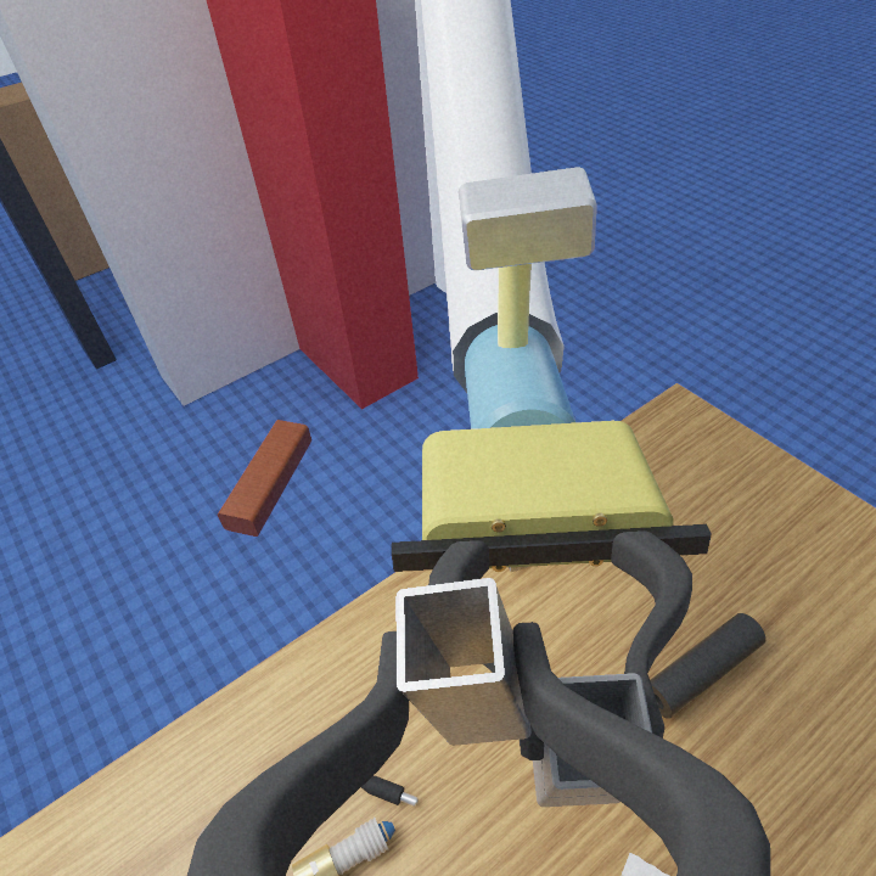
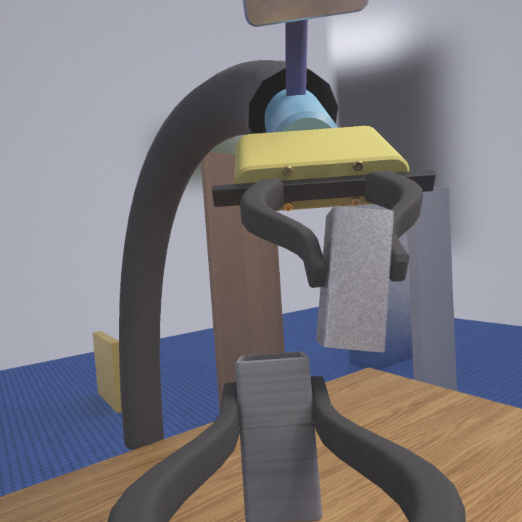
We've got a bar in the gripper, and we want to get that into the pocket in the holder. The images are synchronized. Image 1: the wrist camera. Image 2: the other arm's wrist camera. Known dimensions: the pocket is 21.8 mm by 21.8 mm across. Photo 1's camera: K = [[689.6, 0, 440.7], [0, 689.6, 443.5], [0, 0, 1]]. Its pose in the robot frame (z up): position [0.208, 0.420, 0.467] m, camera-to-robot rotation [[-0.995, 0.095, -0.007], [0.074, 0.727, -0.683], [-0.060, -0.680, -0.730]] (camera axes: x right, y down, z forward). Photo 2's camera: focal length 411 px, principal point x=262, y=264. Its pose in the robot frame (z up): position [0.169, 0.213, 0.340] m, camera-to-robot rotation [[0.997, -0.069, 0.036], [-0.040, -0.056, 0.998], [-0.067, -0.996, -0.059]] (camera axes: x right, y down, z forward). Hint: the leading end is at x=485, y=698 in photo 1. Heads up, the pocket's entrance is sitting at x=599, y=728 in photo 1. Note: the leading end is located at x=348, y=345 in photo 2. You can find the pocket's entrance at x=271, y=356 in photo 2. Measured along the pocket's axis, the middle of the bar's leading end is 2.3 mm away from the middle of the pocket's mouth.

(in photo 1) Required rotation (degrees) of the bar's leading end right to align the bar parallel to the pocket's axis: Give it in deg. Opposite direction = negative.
-9.5

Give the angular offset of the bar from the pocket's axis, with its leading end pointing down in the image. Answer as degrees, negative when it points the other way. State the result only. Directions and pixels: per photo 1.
3.2

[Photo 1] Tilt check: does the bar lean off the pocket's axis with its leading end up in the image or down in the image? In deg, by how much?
down, 3.2°

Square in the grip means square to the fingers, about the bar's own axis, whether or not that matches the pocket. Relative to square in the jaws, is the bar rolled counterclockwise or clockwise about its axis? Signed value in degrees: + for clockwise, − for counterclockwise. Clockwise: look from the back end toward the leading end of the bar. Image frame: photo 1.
0.3

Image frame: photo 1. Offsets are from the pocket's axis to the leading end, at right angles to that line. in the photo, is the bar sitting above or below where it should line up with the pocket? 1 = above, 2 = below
1

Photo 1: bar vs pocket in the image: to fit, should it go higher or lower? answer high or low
low

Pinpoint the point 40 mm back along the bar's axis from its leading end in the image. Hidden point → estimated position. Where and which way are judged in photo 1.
x=453, y=643

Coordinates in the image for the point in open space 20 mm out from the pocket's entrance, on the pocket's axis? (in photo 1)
x=613, y=712

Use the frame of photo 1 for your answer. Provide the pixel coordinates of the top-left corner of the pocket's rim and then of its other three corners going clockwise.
x=547, y=684, x=635, y=679, x=654, y=776, x=559, y=781

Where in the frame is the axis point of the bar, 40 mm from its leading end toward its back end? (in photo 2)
x=356, y=231

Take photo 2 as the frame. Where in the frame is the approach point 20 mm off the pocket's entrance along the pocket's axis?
x=267, y=301

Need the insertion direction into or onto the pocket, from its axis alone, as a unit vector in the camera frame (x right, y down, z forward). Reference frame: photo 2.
[0.07, 0.99, -0.13]

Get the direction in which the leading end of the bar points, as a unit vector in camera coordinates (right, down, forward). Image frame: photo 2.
[-0.09, 0.99, -0.07]

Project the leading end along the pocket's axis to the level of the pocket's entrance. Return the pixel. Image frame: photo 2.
x=348, y=352

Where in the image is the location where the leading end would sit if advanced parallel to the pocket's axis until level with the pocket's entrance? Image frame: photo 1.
x=485, y=700

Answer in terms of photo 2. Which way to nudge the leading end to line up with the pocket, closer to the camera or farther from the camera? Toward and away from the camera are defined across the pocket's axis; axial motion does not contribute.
farther

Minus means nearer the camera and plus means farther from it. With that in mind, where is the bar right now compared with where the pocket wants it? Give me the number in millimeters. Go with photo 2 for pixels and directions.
-5.5 mm
